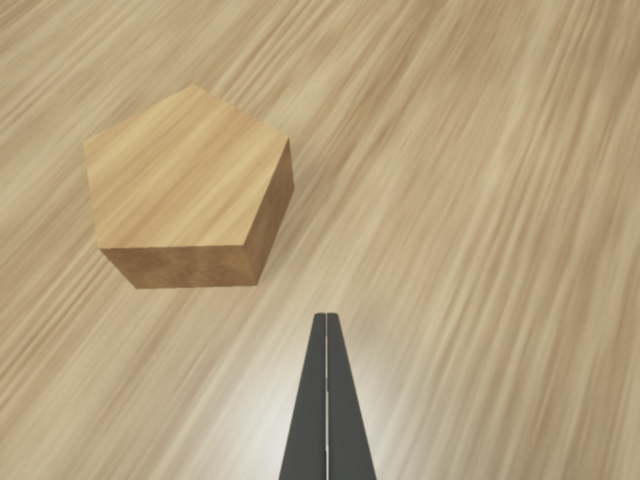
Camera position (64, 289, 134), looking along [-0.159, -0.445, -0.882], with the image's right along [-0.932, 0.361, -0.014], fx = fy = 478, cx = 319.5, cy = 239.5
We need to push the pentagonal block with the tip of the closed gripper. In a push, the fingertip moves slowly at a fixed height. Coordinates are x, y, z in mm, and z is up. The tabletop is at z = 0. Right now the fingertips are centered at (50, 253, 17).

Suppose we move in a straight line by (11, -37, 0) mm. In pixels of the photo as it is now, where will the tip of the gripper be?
(243, 220)

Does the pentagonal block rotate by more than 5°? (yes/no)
no

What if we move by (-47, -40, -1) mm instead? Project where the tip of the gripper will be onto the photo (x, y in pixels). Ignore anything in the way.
(420, 155)

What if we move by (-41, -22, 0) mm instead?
(430, 203)
